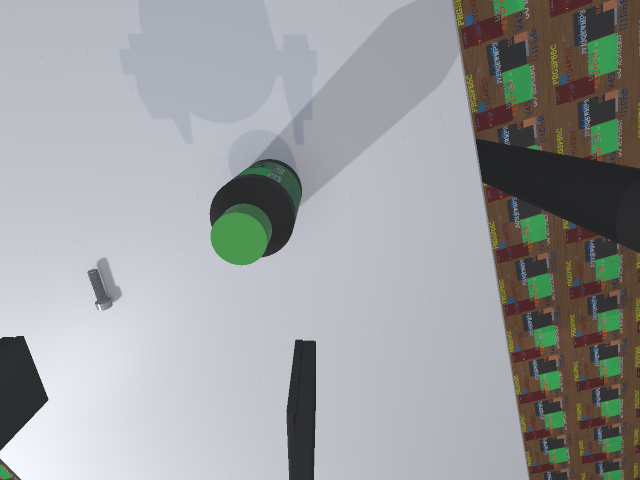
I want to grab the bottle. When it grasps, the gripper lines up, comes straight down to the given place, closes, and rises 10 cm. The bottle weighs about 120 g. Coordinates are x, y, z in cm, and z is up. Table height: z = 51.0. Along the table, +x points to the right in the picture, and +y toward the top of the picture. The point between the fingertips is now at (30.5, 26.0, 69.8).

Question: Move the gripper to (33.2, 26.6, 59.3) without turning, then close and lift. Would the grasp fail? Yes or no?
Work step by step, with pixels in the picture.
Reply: Open fingertips: (232, 224) and (358, 226)
Their height above the table: 8.3 cm
Way in: a finger hits the bottle at (221, 257).
Answer: Yes

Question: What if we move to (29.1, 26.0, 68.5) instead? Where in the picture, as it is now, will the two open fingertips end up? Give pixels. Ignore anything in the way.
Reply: (27, 338) and (255, 341)

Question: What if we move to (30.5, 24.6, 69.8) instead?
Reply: (54, 408) and (297, 412)

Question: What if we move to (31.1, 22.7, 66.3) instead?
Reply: (147, 371) and (320, 373)

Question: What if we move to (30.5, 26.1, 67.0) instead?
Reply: (100, 309) and (302, 312)

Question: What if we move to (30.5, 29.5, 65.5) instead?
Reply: (104, 204) and (303, 206)
